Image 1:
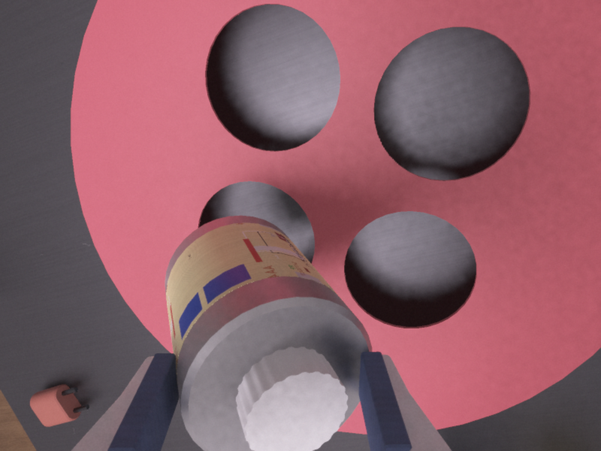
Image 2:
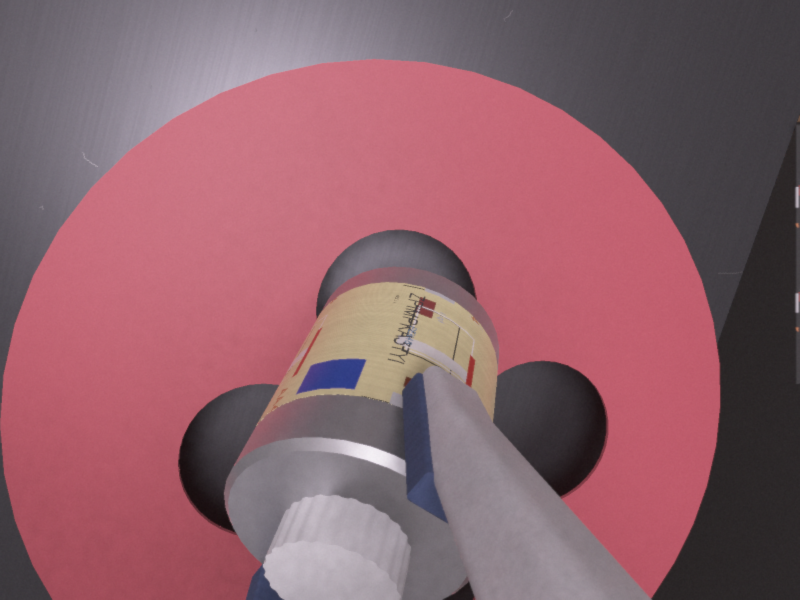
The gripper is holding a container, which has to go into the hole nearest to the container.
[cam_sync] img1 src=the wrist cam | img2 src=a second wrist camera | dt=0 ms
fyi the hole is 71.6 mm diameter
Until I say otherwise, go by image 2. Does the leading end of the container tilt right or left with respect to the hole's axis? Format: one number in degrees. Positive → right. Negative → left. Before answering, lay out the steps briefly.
Leading end at [408, 342]
50 mm back along its center line: [374, 447]
If it were straight, that would be at [436, 382]
The difference has a component of 57.7 px left
At about 3.55 px/mm, that's 57.7 / 3.55 = 16.3 mm
Its back end leans asin(16.3 / 50) = 19° that way, so its leading end points right
Final answer: 19
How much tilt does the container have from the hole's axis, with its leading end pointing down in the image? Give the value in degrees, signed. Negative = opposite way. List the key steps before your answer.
Leading end at [408, 342]
50 mm back along its center line: [374, 447]
If it were straight, that would be at [436, 382]
The difference has a component of 71.3 px down in the image
At about 3.44 px/mm, that's 71.3 / 3.44 = 20.7 mm
Its back end leans asin(20.7 / 50) = 24° that way, so its leading end points up in the image
Final answer: -24
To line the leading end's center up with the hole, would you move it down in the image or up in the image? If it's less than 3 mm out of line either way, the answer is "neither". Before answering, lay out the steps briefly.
Leading end at [408, 342], hole at [398, 311]
Gap along the axis ≈ 47.0 mm
Pushed straight in, it lands at [391, 319]
Its miss has a component of 8.3 px down in the image
Scale that way ≈ 2.25 px/mm
Offset = 8.3 / 2.25 = 3.7 mm
Final answer: Up
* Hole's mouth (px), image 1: [254, 240]
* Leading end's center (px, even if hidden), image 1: [234, 277]
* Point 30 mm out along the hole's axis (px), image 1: [237, 261]
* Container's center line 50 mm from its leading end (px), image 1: [261, 336]
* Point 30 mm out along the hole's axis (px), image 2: [409, 323]
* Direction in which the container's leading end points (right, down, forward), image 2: [0.20, -0.54, 0.82]
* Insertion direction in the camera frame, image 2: [-0.14, -0.14, 0.98]
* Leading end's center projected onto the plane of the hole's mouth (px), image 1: [262, 242]
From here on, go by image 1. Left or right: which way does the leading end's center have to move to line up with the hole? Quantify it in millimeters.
Left, 4.8 mm
